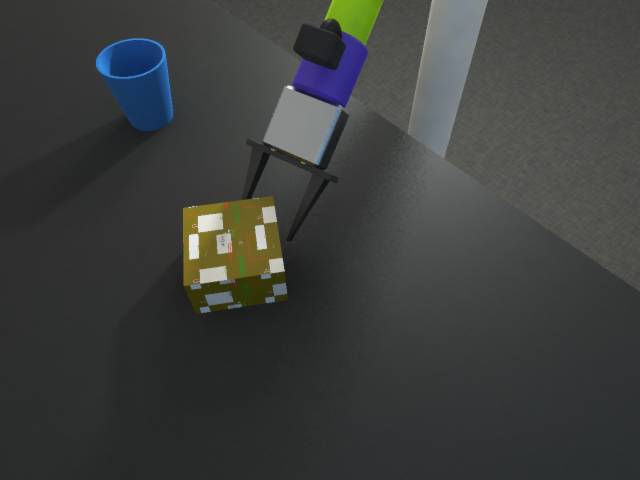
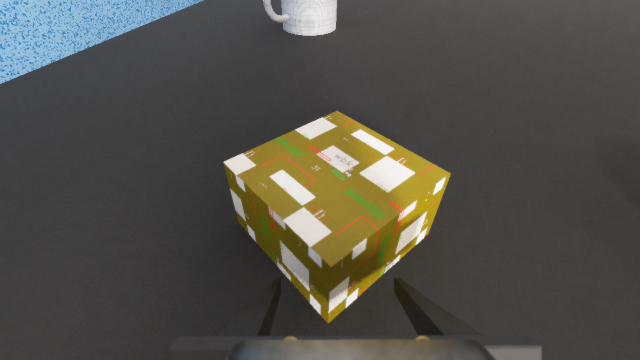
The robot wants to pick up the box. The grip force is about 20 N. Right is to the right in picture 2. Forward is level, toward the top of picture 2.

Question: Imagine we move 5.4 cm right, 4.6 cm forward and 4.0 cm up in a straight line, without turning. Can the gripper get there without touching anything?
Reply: No.
